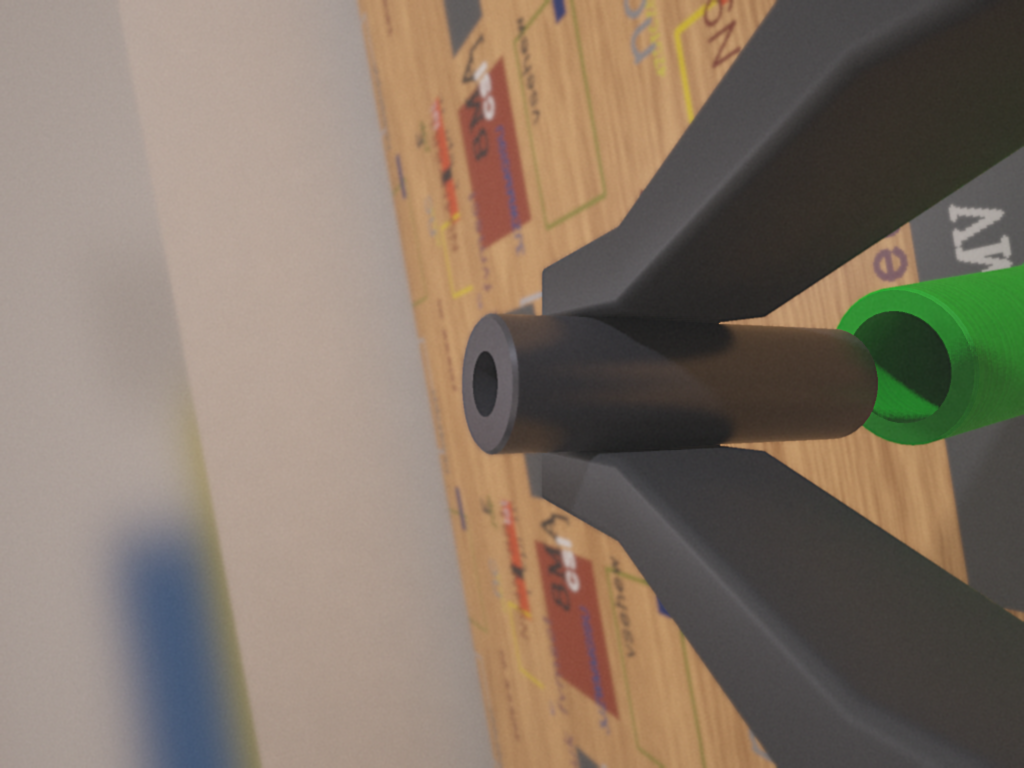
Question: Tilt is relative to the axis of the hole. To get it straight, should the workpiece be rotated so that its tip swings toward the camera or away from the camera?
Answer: Toward the camera
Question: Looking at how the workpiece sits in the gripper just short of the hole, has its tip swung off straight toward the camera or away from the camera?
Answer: Its tip has swung 2° away from the camera.
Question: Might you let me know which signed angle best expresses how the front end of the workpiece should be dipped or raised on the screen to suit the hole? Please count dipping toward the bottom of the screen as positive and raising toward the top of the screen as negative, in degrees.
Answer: -9°
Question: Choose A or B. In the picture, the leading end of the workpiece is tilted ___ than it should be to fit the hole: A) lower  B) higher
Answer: A
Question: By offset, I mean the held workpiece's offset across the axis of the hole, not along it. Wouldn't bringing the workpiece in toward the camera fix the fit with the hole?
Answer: Yes
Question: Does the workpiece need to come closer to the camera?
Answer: Yes.
